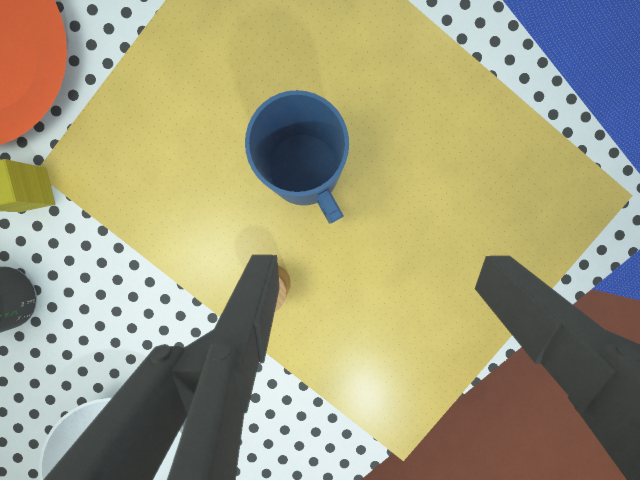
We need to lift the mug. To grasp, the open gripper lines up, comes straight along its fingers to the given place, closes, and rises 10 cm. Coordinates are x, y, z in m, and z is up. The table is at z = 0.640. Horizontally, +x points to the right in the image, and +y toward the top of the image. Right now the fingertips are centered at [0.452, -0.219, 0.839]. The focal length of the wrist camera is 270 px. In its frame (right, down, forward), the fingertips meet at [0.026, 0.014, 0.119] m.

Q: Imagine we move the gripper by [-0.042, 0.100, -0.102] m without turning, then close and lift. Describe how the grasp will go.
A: It's held firmly, and lifts cleanly.

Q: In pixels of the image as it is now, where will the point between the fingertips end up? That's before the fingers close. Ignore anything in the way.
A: [298, 126]

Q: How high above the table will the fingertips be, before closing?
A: 0.098 m

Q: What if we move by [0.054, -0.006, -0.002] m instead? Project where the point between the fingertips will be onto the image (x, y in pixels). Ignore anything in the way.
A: [496, 284]

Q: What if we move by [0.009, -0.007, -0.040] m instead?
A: [378, 272]
